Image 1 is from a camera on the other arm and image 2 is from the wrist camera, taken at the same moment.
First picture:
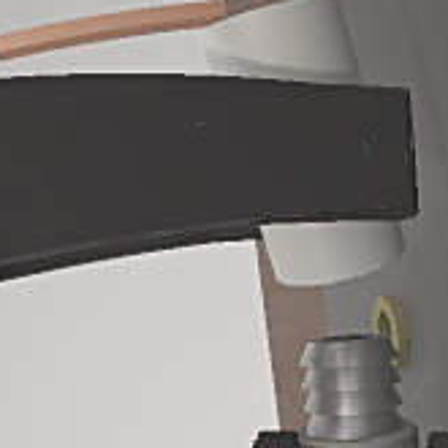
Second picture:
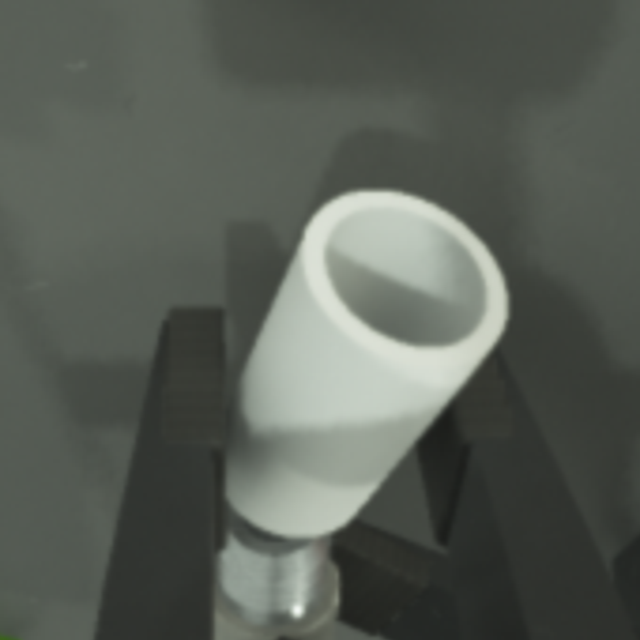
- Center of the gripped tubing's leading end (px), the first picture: [340, 260]
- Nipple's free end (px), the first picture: [348, 337]
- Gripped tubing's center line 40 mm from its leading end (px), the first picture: [272, 29]
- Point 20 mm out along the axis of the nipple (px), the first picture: [337, 222]
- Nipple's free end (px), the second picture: [274, 519]
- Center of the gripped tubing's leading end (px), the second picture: [291, 462]
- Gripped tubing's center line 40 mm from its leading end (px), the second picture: [397, 290]
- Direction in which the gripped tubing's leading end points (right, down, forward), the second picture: [-0.22, 0.52, 0.83]
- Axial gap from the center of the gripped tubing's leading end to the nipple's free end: 0.0133 m
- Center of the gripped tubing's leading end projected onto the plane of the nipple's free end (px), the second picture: [287, 522]
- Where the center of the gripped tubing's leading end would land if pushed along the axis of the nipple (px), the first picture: [348, 339]
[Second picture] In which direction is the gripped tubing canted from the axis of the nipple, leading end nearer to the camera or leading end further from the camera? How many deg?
Further, 13.9 degrees
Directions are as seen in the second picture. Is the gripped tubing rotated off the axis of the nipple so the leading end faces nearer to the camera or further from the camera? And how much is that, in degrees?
Further, 13.9 degrees
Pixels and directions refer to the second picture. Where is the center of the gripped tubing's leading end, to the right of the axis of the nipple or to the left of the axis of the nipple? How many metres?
Right, 0.0021 m
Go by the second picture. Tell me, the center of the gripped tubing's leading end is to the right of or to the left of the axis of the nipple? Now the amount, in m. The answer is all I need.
Right, 0.0021 m
